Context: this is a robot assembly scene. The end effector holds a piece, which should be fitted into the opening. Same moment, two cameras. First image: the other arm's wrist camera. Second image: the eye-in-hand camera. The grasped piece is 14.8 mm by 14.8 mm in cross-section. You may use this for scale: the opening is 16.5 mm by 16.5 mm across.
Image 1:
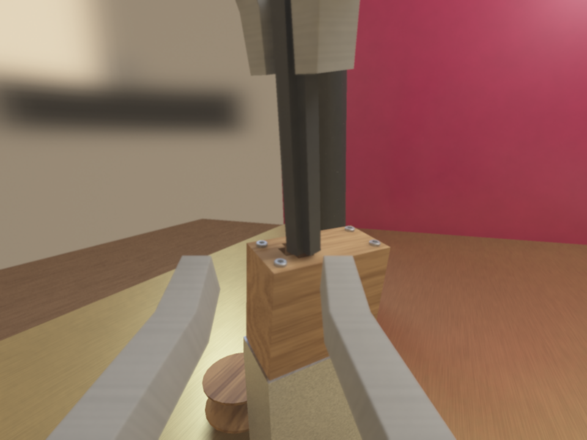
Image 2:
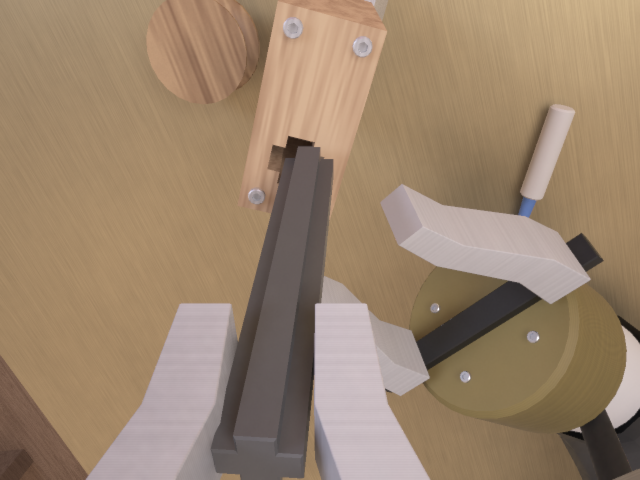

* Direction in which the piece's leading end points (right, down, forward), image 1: [0.05, 0.93, 0.37]
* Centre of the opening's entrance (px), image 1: [297, 249]
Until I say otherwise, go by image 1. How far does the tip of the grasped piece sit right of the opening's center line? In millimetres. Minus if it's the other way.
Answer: 3
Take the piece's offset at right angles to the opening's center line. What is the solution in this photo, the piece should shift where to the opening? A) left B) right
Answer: A
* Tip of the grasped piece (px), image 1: [303, 248]
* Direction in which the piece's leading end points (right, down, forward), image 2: [0.07, -0.60, 0.80]
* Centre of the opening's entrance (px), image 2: [295, 163]
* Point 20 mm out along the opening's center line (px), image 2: [292, 191]
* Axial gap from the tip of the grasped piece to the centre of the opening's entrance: 2 mm
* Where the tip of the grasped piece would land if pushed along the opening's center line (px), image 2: [309, 164]
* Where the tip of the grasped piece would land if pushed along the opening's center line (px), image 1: [303, 253]
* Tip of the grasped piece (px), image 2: [309, 167]
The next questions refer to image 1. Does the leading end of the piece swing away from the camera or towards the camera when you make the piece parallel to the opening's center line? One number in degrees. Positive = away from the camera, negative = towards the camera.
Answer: -1
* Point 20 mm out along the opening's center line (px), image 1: [300, 208]
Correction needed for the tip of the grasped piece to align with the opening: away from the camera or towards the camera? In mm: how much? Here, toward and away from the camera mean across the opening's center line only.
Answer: Away, 3 mm
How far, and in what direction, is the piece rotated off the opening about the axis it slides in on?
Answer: 14 degrees counterclockwise
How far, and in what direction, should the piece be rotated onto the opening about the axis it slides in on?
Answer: 14 degrees clockwise
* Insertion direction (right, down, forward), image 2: [0.01, -0.52, 0.85]
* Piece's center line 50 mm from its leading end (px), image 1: [299, 135]
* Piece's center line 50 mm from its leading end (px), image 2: [291, 270]
